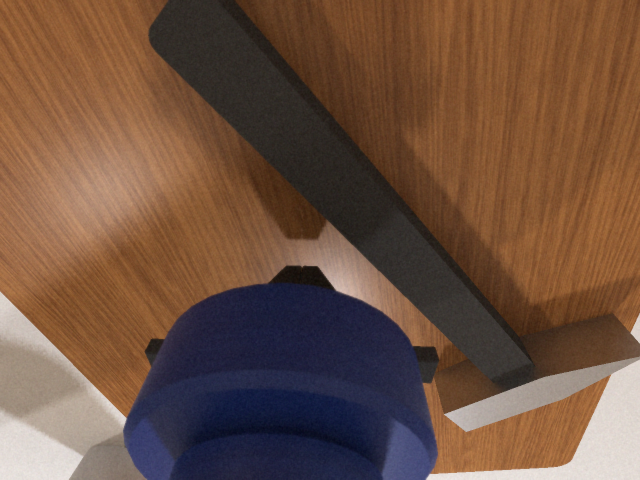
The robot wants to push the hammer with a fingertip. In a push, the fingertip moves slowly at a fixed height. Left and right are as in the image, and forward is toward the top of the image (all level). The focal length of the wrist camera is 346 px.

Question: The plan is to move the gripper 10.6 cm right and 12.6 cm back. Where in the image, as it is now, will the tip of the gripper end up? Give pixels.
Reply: [473, 422]

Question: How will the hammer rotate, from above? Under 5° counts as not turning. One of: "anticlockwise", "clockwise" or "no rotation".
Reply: anticlockwise

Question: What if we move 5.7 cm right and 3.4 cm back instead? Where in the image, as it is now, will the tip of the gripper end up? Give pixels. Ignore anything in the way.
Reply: [419, 323]

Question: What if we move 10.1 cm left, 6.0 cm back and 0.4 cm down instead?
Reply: [123, 344]
